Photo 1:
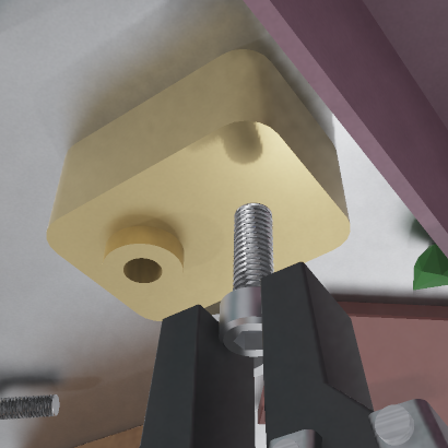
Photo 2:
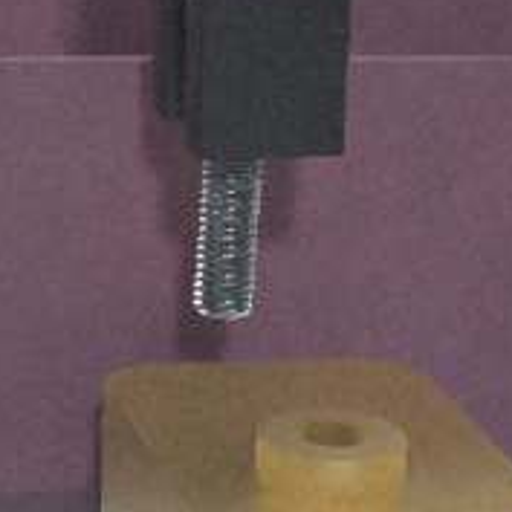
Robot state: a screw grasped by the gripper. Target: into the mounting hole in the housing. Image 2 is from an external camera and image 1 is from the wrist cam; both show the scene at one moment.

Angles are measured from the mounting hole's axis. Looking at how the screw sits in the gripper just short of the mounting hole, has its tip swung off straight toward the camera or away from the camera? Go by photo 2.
Its tip has swung 2° away from the camera.

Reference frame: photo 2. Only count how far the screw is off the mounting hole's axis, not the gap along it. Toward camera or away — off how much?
31.2 mm away from the camera.

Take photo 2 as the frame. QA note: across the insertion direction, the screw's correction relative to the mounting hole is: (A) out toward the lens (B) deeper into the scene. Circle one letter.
A

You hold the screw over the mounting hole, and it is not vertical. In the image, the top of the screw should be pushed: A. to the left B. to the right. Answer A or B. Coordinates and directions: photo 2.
A

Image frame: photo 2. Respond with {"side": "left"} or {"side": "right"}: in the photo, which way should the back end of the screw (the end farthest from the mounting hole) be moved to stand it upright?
{"side": "left"}

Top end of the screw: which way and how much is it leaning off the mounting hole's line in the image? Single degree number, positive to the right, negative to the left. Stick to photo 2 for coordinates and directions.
2°

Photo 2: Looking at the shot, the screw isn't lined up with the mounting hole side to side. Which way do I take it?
Right

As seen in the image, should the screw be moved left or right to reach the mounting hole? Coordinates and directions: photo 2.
Right
